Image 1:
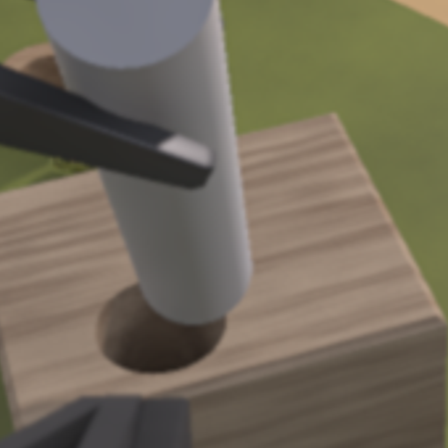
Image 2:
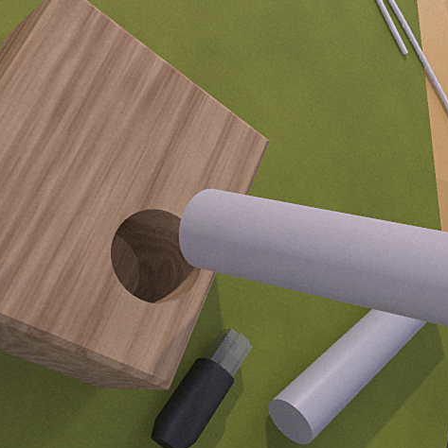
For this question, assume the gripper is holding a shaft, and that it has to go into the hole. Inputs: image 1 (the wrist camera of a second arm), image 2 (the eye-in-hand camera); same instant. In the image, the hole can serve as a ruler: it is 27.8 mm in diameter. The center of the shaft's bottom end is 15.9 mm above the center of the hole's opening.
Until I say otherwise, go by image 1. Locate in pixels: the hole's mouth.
(161, 324)

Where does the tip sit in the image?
(195, 269)

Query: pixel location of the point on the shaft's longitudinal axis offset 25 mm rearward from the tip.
(184, 228)

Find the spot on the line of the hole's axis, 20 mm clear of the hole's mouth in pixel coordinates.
(148, 256)

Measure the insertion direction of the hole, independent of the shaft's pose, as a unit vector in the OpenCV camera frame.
[0.03, 0.72, 0.70]

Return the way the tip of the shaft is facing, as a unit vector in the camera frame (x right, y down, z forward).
[-0.03, 0.33, 0.94]

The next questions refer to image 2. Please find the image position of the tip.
(207, 228)

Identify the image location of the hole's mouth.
(158, 256)

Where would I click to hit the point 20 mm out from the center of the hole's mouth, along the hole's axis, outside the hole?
(195, 247)

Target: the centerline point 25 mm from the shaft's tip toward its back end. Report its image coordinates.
(282, 244)

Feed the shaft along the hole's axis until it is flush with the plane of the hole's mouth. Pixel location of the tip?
(177, 236)

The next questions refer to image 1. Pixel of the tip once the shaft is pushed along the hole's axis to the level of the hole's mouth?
(203, 323)

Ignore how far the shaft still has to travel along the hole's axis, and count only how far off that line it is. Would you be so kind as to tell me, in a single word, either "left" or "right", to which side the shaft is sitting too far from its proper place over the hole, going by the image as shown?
right

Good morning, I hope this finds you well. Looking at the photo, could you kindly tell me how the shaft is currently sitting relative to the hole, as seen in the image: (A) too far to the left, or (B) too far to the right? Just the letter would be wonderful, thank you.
B

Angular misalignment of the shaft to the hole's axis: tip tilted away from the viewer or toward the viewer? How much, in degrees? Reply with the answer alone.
27 degrees away

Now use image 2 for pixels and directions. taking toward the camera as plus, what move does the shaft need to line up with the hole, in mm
+7.7 mm
